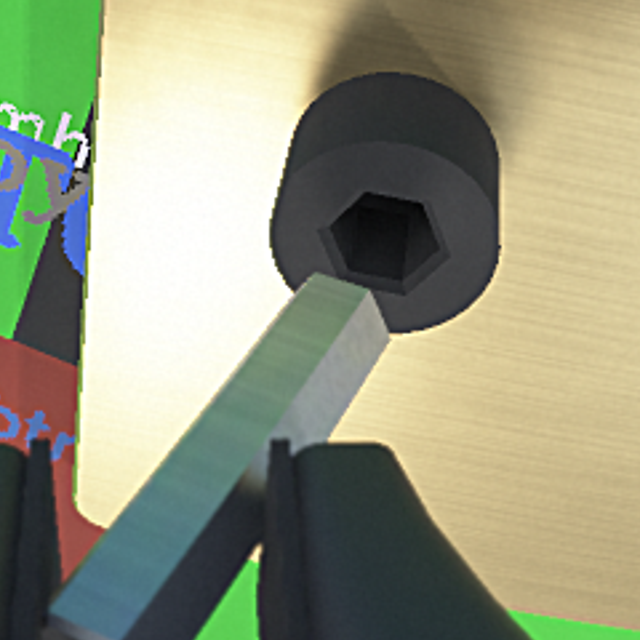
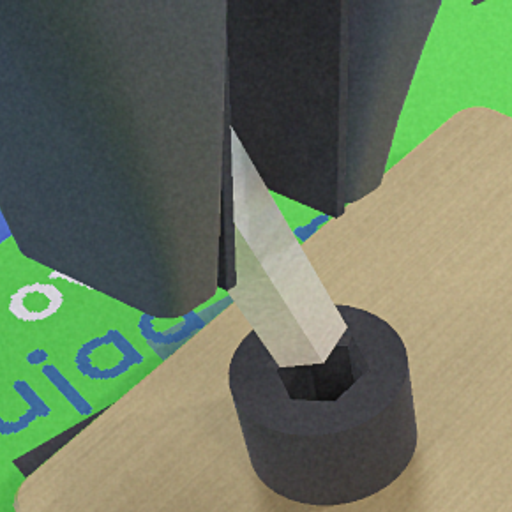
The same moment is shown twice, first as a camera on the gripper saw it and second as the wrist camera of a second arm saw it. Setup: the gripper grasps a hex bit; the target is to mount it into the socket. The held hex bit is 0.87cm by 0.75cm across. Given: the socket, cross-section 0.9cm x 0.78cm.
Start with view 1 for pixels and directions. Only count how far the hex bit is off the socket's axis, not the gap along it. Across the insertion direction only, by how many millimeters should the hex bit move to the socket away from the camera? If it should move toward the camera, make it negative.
-1.7 mm
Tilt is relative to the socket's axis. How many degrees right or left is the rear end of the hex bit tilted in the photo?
16.3° left.
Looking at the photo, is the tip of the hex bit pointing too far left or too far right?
It's pointing too far right.
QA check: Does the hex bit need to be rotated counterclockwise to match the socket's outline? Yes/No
No
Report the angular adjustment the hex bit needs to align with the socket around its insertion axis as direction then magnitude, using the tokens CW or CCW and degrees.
CW 4.6
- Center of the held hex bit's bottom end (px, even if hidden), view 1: [339, 317]
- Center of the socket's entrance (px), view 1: [383, 243]
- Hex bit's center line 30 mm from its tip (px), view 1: [138, 596]
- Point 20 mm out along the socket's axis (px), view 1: [359, 417]
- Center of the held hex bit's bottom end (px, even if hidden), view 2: [305, 334]
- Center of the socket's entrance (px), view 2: [318, 367]
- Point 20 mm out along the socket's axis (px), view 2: [287, 216]
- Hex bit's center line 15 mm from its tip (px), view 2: [249, 246]
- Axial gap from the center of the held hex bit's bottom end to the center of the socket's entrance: 7.9 mm
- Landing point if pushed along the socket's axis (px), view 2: [317, 388]
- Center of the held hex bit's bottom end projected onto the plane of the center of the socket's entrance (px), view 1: [350, 256]
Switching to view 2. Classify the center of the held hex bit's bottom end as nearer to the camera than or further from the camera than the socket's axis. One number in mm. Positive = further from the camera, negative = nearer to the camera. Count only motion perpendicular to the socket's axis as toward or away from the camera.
-3.0
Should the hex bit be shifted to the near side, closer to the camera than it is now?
No
